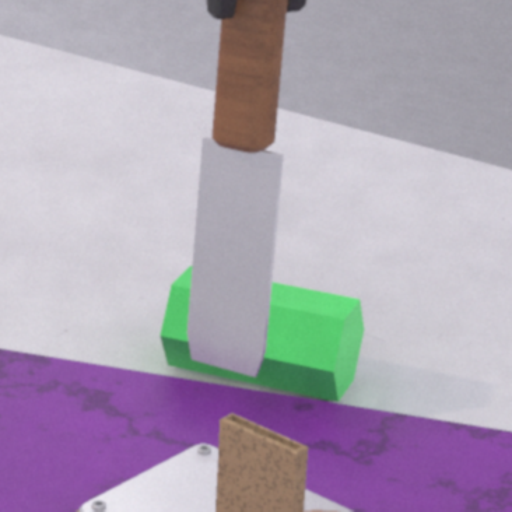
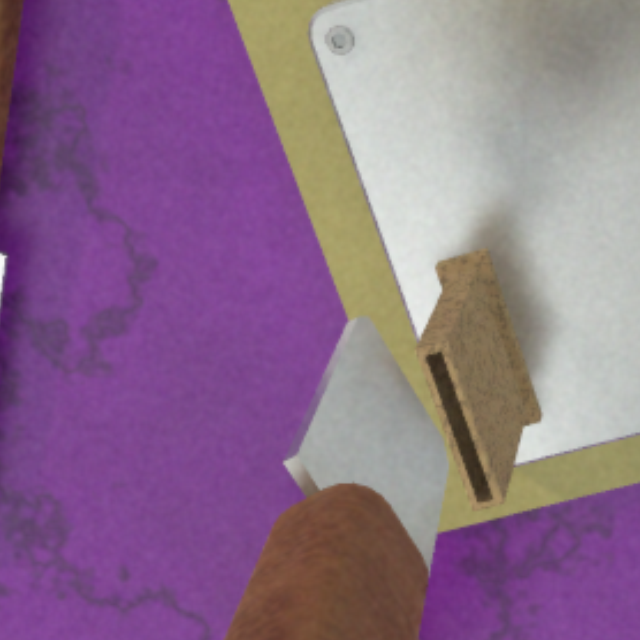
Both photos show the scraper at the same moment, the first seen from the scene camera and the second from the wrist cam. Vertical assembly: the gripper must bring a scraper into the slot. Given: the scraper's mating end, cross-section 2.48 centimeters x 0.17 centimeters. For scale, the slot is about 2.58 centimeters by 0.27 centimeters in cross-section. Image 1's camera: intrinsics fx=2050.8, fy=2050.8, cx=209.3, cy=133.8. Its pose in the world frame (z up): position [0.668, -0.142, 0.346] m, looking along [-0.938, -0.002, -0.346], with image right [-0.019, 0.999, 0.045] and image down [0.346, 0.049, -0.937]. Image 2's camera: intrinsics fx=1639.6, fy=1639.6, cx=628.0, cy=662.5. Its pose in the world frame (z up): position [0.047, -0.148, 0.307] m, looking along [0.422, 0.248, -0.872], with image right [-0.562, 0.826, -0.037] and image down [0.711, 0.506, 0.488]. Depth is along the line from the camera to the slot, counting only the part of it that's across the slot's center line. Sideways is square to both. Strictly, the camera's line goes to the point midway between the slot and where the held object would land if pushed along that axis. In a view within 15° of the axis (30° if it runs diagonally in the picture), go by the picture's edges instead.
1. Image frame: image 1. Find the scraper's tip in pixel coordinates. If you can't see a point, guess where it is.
[223, 367]
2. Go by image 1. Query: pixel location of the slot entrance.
[263, 432]
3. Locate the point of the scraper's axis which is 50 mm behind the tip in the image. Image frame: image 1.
[237, 202]
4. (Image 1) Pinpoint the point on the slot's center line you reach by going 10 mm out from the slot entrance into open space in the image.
[265, 401]
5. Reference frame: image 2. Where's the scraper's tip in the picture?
[404, 379]
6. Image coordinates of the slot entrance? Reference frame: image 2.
[460, 429]
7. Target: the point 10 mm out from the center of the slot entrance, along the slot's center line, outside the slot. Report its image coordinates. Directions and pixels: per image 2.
[451, 453]
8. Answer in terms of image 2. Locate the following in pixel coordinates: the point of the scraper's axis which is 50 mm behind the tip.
[367, 500]
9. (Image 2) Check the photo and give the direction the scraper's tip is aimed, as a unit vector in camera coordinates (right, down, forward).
[-0.04, -0.44, 0.90]
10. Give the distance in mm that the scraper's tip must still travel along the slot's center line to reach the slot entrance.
15.8 mm
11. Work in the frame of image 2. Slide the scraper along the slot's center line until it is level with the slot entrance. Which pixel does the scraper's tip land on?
[420, 345]
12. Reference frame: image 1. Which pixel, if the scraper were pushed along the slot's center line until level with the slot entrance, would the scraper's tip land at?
[221, 416]
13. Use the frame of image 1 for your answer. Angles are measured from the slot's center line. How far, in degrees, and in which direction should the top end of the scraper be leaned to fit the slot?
1.6° to the left
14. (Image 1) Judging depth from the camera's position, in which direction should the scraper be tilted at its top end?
Toward the camera's position
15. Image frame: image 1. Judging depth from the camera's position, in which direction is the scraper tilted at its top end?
Away from the camera's position
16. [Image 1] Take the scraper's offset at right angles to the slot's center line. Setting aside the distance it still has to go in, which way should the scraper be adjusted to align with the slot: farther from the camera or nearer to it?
Nearer
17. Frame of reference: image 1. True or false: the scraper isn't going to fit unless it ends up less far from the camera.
True
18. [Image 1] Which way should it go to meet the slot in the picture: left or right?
Right
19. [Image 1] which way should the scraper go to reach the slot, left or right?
right
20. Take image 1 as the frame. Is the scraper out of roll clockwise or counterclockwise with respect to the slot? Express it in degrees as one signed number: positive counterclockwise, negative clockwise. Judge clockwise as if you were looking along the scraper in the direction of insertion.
11.8
